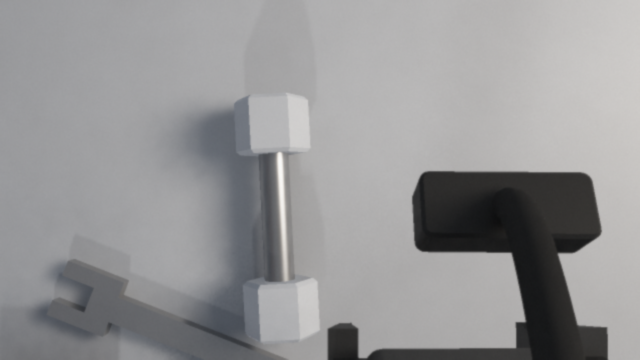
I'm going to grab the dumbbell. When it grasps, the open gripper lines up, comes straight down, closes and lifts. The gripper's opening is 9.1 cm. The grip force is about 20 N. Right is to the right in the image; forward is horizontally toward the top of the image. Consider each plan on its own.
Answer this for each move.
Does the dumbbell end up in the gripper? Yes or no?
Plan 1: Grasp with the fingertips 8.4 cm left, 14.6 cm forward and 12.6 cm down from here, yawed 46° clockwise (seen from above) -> No
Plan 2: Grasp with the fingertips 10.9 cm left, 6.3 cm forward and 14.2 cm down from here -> Yes
